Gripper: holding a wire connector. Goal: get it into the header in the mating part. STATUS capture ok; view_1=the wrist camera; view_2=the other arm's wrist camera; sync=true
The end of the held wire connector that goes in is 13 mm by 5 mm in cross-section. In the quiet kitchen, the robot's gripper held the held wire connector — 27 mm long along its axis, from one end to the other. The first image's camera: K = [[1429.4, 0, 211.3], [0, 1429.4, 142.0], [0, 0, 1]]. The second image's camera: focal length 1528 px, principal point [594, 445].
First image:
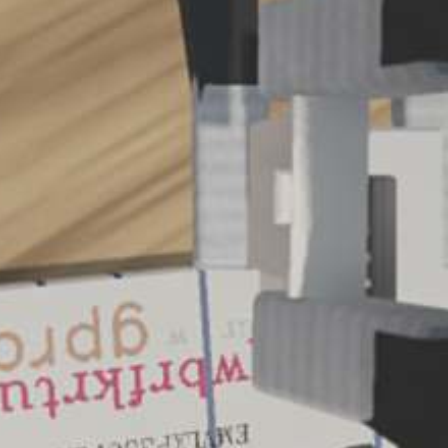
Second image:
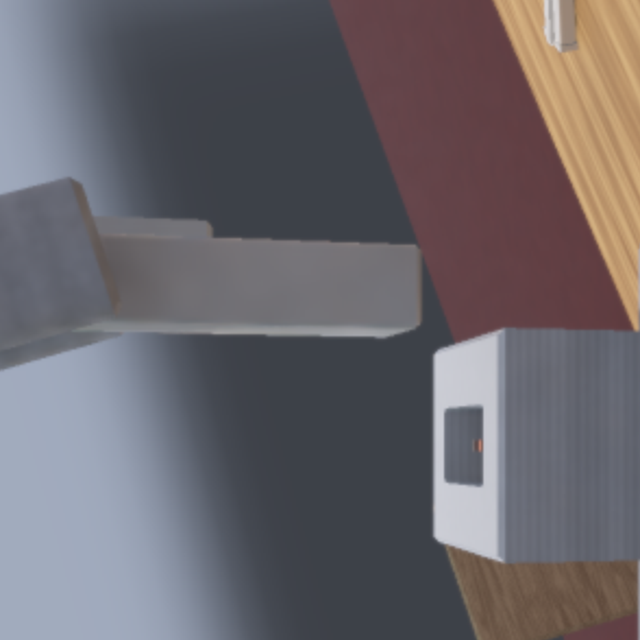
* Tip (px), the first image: [275, 195]
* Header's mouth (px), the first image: [369, 244]
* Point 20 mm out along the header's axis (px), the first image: [422, 254]
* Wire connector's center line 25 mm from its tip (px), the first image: [325, 196]
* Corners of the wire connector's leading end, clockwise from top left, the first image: [249, 123], [304, 124], [301, 268], [246, 267]
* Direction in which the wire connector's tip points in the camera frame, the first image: [-0.10, 0.03, 0.99]
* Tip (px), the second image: [404, 293]
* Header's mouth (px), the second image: [462, 445]
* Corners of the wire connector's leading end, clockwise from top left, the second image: [388, 263], [422, 244], [421, 328], [388, 337]
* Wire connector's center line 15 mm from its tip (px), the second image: [161, 287]
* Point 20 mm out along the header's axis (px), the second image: [156, 445]
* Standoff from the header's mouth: 4.8 mm
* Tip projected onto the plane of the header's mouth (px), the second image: [476, 296]
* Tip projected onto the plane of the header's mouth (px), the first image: [267, 195]
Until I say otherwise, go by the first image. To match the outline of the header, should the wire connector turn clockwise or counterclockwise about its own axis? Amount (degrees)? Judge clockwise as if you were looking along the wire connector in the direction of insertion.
Counterclockwise, 1°
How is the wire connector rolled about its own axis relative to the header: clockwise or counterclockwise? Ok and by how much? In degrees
Clockwise, 1°
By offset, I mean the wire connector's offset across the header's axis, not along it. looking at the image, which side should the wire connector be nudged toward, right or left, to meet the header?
right
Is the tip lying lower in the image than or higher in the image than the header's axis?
Higher
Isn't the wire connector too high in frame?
Yes
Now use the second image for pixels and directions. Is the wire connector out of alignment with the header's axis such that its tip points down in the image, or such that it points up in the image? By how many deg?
0°
